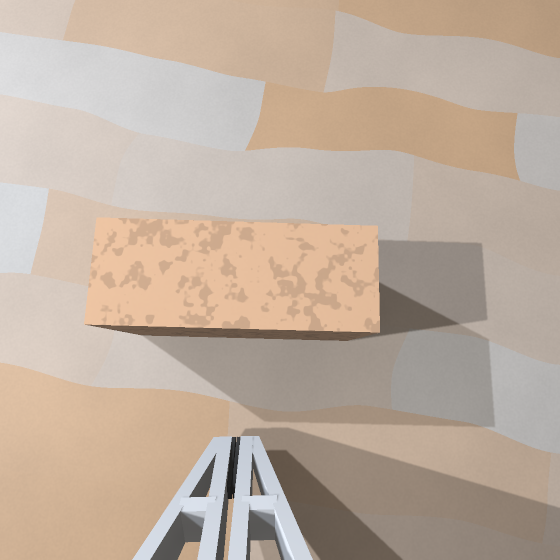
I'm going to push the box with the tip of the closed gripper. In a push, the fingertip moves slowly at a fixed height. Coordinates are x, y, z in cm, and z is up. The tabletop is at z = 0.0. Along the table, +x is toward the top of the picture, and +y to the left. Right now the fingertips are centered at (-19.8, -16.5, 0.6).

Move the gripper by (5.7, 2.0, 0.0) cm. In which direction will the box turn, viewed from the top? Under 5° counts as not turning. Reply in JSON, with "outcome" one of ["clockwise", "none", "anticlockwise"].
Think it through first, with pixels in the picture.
The push goes from (236, 442) to (171, 236).
In the picture, it goes mostly up.
The center of mass is at (241, 288). Projected to the push's height, it's at (245, 296).
The push's line passes left of the center of mass.
Pushing up, left of the center of mass, turns it clockwise.
Answer: {"outcome": "clockwise"}

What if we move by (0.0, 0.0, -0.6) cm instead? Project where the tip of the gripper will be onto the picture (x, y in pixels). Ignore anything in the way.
(239, 438)

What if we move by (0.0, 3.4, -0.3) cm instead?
(112, 441)
